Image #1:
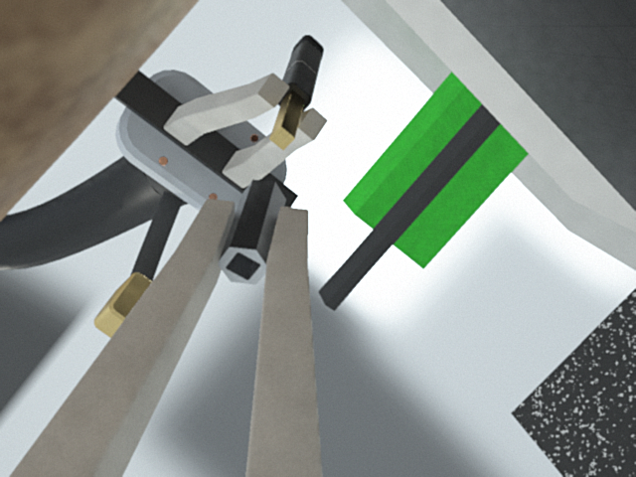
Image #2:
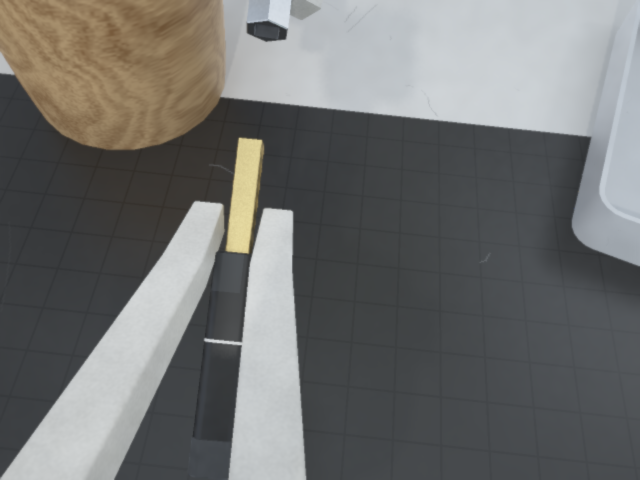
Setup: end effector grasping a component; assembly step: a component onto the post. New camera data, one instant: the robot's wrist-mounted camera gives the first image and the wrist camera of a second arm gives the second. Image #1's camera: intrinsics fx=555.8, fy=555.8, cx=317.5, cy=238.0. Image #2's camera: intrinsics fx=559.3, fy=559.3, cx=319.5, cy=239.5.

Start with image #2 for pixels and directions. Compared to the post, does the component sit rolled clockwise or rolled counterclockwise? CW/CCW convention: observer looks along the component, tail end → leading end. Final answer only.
Counterclockwise
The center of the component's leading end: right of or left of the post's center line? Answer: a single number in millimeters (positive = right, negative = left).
0.6
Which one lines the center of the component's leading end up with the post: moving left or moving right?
Left
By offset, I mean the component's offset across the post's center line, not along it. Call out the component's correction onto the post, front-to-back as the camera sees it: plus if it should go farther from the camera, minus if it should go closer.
+2.8 mm
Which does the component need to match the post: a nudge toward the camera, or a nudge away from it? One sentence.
It needs a nudge away from the camera.
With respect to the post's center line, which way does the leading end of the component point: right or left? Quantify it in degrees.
0 deg
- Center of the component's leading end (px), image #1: (264, 196)
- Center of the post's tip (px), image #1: (282, 138)
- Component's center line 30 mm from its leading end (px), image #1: (244, 262)
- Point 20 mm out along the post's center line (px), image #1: (272, 169)
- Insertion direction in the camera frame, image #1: [0.09, -0.61, 0.79]
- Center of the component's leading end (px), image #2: (266, 31)
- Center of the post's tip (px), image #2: (251, 142)
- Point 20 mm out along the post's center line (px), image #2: (259, 73)
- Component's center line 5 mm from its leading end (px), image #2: (268, 14)
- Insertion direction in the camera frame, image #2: [-0.10, 0.99, -0.13]
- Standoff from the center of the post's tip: 30.9 mm
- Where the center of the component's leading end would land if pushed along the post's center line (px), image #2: (254, 139)
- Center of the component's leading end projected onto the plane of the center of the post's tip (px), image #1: (279, 145)
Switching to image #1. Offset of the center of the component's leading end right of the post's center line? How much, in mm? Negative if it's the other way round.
-0.2
